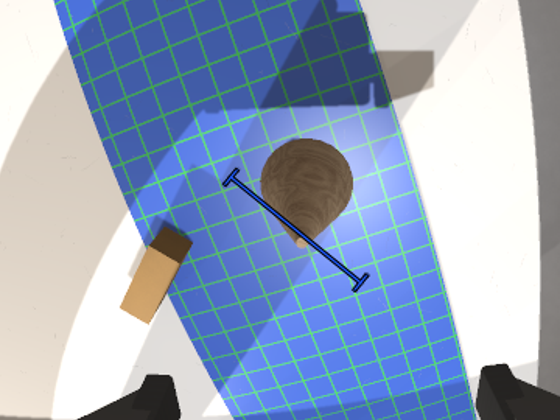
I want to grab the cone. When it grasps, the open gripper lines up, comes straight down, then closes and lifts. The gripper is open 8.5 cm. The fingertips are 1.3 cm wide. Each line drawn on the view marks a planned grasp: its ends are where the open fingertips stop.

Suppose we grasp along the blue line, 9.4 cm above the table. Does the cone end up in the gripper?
Yes
